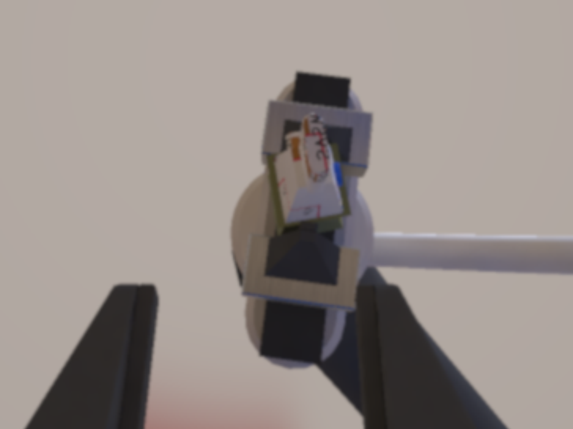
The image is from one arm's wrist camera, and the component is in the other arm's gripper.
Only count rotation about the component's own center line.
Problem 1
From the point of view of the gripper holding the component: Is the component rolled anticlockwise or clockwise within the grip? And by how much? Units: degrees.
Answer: 17 degrees clockwise
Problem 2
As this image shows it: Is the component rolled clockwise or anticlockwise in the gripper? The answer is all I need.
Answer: anticlockwise
